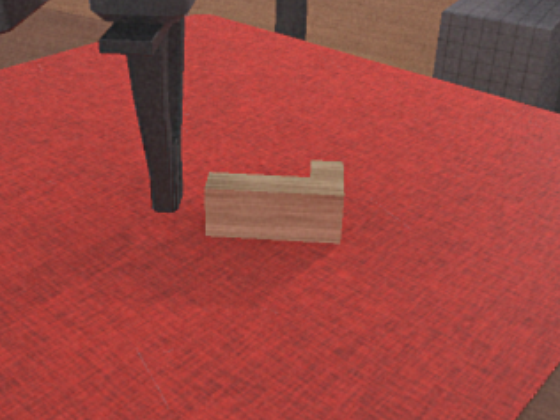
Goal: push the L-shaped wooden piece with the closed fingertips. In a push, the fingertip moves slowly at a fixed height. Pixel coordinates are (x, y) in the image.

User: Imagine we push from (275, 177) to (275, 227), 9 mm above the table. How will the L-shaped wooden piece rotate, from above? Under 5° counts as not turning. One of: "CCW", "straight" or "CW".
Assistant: CCW
